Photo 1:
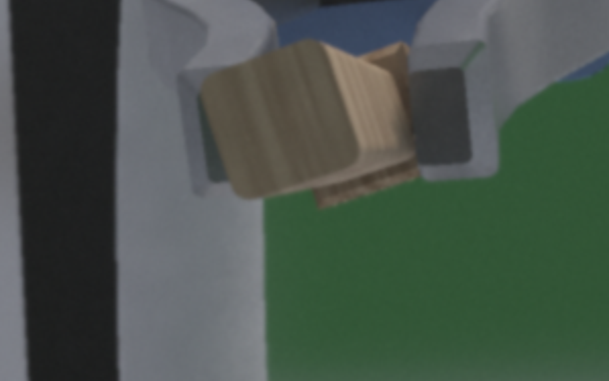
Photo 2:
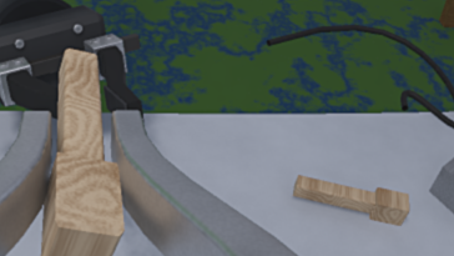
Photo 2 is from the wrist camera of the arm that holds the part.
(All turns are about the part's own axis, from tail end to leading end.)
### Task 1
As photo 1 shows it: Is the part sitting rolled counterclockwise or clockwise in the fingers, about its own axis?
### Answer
counterclockwise
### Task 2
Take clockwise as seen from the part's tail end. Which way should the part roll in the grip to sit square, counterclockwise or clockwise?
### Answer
counterclockwise
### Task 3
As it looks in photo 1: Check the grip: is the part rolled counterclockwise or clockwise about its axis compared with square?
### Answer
counterclockwise
